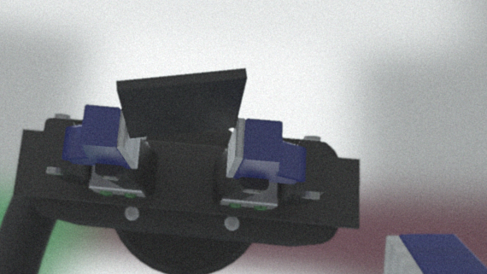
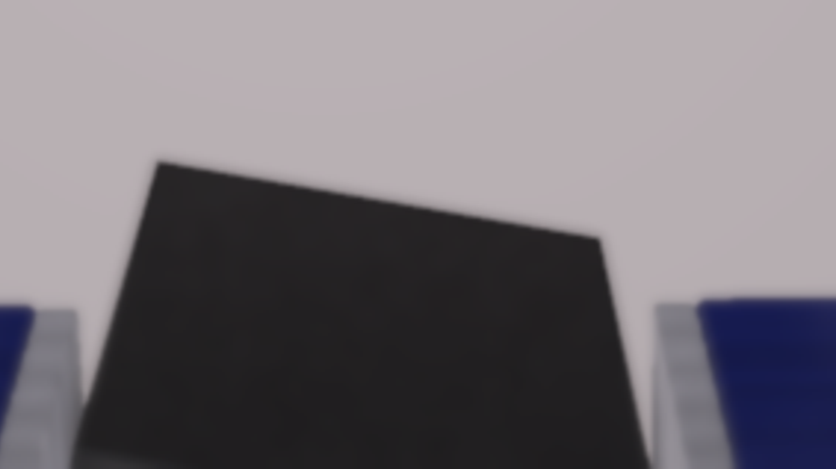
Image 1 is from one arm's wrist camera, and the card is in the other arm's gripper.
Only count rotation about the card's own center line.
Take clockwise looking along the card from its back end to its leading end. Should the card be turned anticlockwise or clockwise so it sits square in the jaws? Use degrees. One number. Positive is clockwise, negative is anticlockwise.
-11
